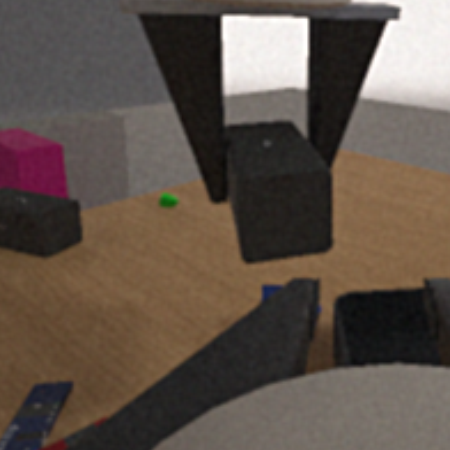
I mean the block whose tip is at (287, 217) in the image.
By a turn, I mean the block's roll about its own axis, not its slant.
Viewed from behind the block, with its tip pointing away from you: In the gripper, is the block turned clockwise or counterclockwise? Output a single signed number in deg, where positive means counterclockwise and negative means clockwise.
-2

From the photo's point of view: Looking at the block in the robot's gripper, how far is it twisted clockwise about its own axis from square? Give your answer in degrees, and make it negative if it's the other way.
-2

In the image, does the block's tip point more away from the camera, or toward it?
Toward
